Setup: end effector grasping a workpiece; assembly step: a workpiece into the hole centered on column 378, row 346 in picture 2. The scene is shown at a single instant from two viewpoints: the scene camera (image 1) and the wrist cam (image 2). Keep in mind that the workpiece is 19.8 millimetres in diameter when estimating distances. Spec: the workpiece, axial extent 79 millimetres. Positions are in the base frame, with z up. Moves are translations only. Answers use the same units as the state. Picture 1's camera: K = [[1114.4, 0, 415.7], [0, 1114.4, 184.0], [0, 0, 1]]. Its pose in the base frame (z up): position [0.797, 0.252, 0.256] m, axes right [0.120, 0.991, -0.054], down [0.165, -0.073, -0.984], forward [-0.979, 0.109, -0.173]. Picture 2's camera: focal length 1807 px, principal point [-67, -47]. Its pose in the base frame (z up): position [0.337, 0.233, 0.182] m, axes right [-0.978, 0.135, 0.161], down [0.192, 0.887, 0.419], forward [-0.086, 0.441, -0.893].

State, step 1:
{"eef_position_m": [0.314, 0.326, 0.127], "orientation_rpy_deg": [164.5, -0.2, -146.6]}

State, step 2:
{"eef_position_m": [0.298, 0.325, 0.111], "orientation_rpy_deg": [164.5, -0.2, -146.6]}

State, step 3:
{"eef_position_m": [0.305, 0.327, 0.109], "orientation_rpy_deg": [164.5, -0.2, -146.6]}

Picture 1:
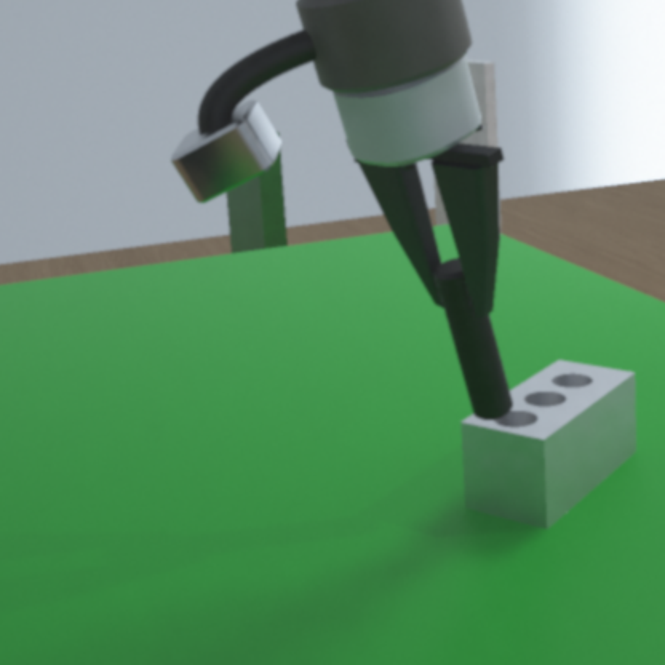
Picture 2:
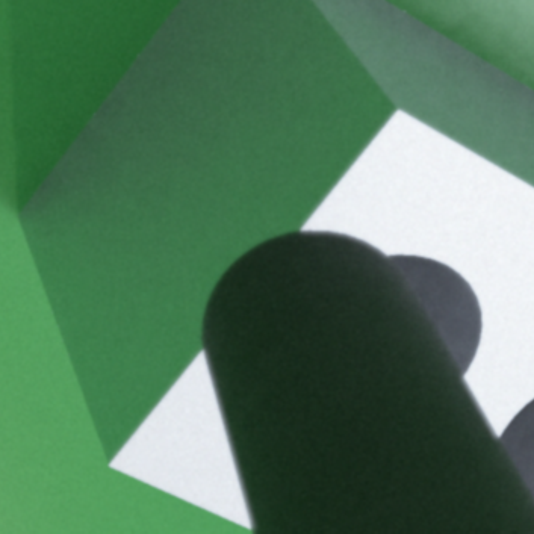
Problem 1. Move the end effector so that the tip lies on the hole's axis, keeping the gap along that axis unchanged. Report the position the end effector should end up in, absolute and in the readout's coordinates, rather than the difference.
[0.295, 0.339, 0.109]
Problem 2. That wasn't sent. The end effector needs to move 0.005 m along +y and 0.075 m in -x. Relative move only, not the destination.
[-0.075, 0.005, 0.000]
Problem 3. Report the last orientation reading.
[164.5, -0.2, -146.6]
